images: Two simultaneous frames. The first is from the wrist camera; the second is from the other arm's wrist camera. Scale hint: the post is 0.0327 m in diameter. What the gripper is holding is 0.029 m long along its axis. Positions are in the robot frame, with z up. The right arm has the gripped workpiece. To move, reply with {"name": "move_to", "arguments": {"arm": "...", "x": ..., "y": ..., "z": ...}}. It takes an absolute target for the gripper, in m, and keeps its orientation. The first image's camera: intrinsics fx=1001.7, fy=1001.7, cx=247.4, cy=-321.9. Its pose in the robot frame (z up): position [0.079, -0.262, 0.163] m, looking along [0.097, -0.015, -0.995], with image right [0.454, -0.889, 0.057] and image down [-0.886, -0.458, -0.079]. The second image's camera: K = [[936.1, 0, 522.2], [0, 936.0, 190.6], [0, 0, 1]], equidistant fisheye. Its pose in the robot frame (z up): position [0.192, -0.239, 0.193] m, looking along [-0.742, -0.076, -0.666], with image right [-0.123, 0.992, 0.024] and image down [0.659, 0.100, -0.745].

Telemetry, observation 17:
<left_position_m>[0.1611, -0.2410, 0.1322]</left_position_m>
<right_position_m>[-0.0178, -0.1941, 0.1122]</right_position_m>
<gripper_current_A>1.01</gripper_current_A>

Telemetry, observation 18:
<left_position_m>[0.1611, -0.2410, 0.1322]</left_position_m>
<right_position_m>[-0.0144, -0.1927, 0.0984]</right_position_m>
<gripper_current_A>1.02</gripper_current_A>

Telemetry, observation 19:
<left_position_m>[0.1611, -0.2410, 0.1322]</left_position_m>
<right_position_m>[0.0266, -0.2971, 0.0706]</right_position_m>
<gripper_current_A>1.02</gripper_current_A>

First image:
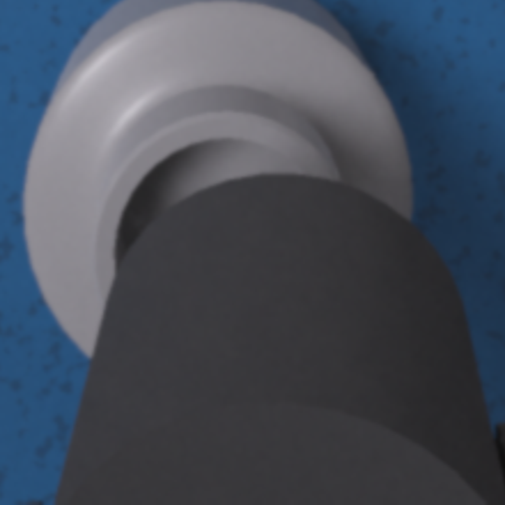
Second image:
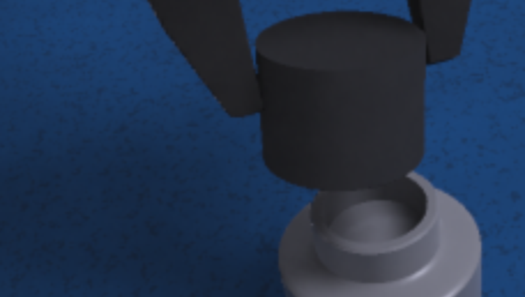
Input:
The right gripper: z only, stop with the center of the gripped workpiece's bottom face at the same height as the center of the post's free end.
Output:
{"name": "move_to", "arguments": {"arm": "right", "x": 0.0266, "y": -0.2971, "z": 0.0526}}

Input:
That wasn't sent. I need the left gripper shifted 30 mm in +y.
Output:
{"name": "move_to", "arguments": {"arm": "left", "x": 0.1611, "y": -0.2110, "z": 0.1322}}
